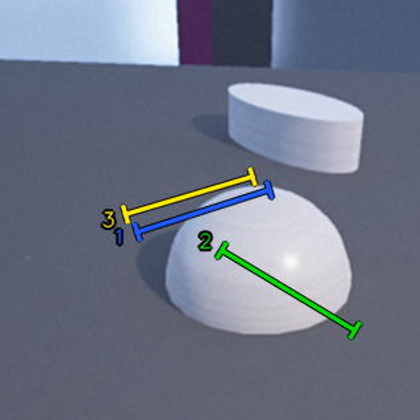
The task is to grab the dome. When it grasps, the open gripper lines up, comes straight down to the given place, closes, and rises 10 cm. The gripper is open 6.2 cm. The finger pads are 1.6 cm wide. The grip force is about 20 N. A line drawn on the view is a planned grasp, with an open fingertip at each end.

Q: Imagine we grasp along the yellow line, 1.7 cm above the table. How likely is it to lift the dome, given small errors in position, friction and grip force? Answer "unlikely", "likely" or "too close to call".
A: unlikely
